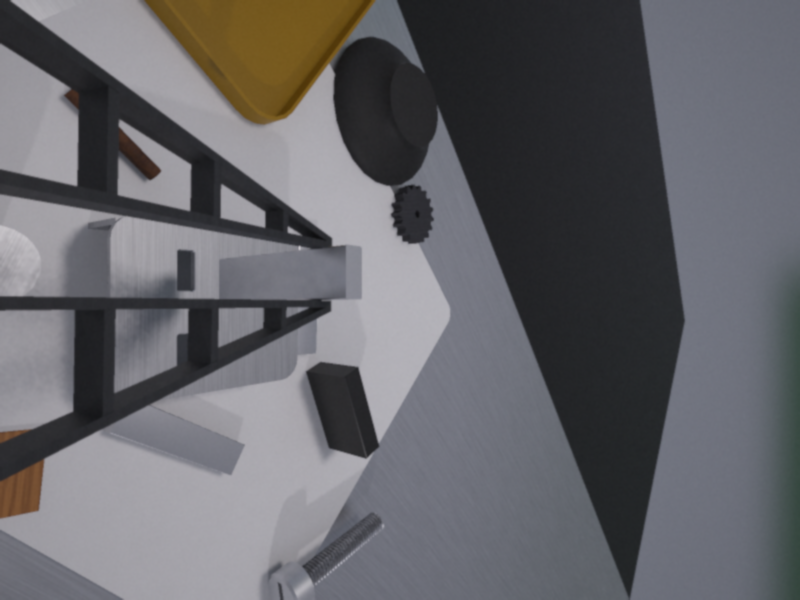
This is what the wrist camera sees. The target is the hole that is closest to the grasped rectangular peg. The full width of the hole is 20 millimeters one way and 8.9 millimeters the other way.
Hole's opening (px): (186, 270)
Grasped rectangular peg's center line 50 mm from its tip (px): (299, 275)
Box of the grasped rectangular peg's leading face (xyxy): [218, 258, 234, 301]
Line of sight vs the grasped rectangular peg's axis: 33°
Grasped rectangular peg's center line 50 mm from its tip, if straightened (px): (299, 279)
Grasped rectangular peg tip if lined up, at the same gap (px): (227, 269)
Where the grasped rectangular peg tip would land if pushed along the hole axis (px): (186, 281)
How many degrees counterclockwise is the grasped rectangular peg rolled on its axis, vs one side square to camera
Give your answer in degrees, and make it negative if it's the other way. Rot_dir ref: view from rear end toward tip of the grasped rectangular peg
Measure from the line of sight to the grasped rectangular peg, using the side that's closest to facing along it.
-6
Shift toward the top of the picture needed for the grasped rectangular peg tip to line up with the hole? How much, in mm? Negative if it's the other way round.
5
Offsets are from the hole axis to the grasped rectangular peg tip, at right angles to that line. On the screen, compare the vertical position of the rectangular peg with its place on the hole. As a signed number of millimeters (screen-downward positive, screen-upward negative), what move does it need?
-5 mm
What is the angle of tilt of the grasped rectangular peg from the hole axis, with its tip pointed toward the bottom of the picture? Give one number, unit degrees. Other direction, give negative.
2
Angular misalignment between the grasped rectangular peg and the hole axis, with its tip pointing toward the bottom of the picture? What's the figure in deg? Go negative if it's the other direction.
2
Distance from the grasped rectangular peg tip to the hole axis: 5 mm
